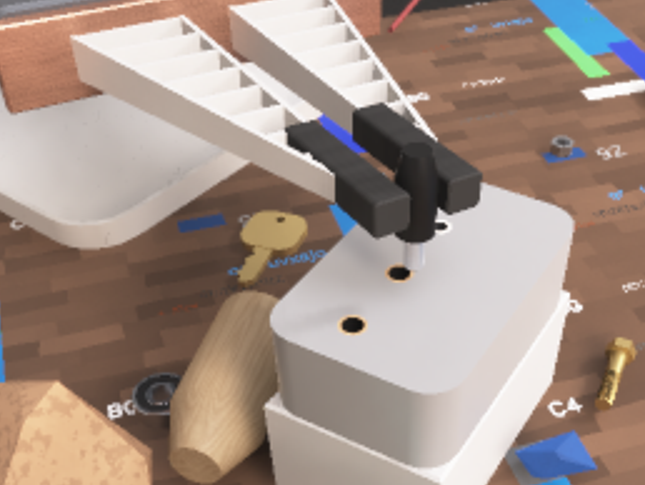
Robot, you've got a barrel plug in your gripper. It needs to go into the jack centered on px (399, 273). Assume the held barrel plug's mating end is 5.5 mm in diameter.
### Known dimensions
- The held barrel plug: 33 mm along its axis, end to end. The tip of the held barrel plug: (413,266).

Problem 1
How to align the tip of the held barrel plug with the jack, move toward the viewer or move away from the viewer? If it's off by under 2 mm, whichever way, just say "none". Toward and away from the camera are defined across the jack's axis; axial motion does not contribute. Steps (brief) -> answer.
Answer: Leading end at (413,266), jack at (399,273)
Gap along the axis ≈ 8.8 mm
Pushed straight in, it lands at (412,293)
Its miss has a component of 19.9 px toward the viewer
Scale that way ≈ 2.35 px/mm
Offset = 19.9 / 2.35 = 8.5 mm
Answer: away

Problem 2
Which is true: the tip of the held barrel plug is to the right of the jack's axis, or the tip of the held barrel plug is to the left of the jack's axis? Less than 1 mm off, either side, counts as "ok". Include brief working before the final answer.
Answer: Leading end at (413,266), jack at (399,273)
Gap along the axis ≈ 8.8 mm
Pushed straight in, it lands at (412,293)
Its miss has a component of 14.1 px to the right
Scale that way ≈ 3.68 px/mm
Offset = 14.1 / 3.68 = 3.8 mm
Answer: right

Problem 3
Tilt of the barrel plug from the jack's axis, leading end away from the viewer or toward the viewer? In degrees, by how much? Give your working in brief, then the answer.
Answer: If it were straight, the barrel plug would be seen about 53° from end-on
It's seen about 53° from end-on
Its top leans 53 - 53 = 0°
Answer: 0°

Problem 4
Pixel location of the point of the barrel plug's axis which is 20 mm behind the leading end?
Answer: (415,199)

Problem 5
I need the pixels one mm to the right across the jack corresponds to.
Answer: 3.6

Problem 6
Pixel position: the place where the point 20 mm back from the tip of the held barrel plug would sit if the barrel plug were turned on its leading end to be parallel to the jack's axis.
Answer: (415,199)

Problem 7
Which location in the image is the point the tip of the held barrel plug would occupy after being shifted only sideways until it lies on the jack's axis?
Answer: (399,246)
